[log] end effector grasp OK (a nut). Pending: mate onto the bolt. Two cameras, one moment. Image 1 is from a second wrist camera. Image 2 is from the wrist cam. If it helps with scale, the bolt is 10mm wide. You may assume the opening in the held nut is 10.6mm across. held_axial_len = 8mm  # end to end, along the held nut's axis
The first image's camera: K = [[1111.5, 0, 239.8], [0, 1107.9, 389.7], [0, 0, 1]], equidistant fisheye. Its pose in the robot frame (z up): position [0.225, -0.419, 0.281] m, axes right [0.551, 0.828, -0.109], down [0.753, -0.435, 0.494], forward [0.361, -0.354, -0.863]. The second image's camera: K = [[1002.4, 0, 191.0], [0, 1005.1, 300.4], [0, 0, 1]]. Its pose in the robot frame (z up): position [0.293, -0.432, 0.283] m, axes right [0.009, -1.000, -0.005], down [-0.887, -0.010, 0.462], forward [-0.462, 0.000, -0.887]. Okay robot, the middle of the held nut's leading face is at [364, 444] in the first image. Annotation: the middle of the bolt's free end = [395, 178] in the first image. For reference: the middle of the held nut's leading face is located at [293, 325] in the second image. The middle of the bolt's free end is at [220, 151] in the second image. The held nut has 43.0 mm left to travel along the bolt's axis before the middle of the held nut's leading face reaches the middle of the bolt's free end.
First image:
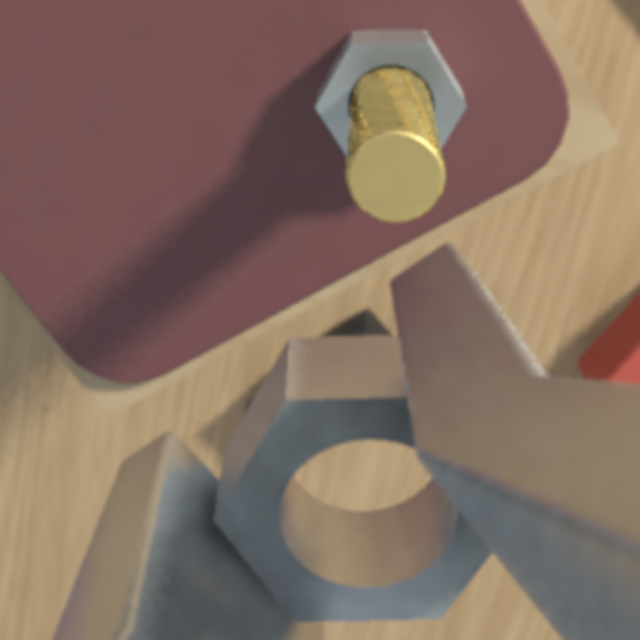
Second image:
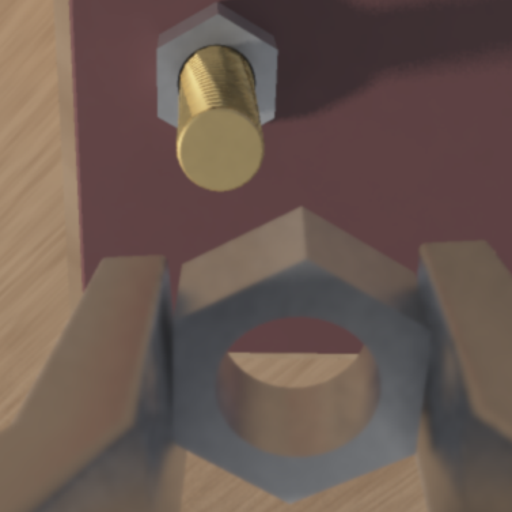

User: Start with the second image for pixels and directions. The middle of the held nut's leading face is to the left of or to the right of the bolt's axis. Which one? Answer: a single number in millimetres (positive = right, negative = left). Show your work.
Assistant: Leading end at [293, 325], bolt at [220, 151]
Gap along the axis ≈ 43.0 mm
Pushed straight on, it lands at [260, 134]
Its miss has a component of 41.1 px right
Scale that way ≈ 9.11 px/mm
Offset = 41.1 / 9.11 = 4.5 mm
Final answer: 4.5

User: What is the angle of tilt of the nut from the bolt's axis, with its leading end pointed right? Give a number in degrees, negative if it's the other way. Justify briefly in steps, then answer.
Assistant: Leading end at [293, 325]
10 mm back along its center line: [298, 402]
If it were straight, that would be at [307, 402]
The difference has a component of 9.3 px left
At about 16.01 px/mm, that's 9.3 / 16.01 = 0.6 mm
Its rear end leans asin(0.6 / 10) = 3° that way, so its leading end points right
Final answer: 3

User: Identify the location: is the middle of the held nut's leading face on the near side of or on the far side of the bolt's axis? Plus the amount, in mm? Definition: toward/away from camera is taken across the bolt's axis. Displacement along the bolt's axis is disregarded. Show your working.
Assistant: The second image: leading end at [293, 325], bolt at [220, 151]
The first image: leading end at [364, 444], bolt at [395, 178]
Let g be the gap along the axis, d the offset away from the second image's camera, and s the offset to the right in the second image
s ≈ 4.5 mm
In the second image it looks 12.6 mm out along the axis: 0.33 g + 0.94 d - 0.06 s = 12.6
In the first image it looks 17.3 mm out along the axis: 0.32 g - 0.77 d + 0.55 s = 17.3
Solving: g = 43.0 mm, d = -1.4 mm
Final answer: near side, 1.4 mm
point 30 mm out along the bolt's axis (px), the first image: [402, 307]
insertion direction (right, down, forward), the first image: [0.11, -0.49, 0.86]
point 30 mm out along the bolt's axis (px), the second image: [228, 269]
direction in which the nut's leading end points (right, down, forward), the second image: [0.06, -0.46, 0.88]
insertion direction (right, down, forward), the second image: [0.00, -0.46, 0.89]
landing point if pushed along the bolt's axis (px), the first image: [368, 214]
